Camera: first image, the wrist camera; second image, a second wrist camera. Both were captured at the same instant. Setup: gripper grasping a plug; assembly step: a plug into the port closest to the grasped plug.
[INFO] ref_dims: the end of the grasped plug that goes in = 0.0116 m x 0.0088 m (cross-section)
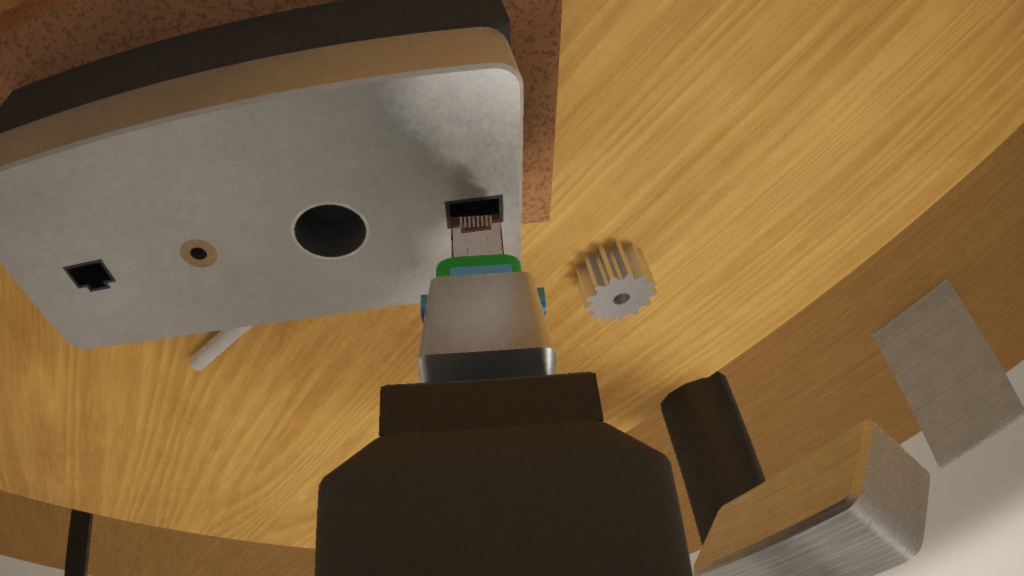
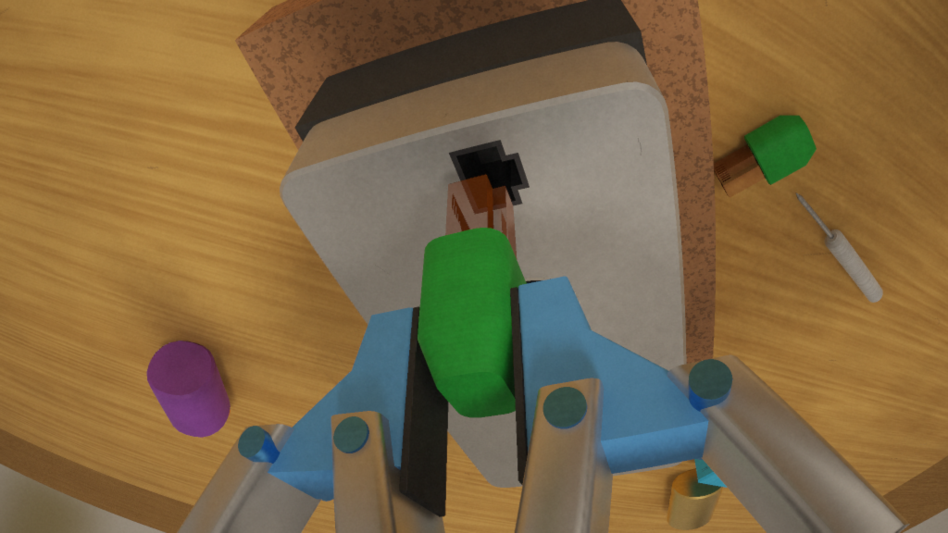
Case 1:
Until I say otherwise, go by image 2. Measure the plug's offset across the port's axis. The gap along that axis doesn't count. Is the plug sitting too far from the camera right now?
Yes
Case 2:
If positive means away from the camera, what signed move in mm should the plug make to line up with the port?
-1 mm
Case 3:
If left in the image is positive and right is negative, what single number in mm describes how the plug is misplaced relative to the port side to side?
+1 mm
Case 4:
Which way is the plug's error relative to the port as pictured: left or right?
Left
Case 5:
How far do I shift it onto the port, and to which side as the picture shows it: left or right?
1 mm to the right
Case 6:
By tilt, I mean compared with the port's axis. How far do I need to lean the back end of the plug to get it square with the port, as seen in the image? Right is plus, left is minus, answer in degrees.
-3°
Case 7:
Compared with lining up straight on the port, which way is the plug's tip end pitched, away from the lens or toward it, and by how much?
Toward the lens, 5°
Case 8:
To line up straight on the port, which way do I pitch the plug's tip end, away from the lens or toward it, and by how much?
Away from the lens, 5°
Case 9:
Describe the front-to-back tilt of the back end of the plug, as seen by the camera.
Leaning away from the camera
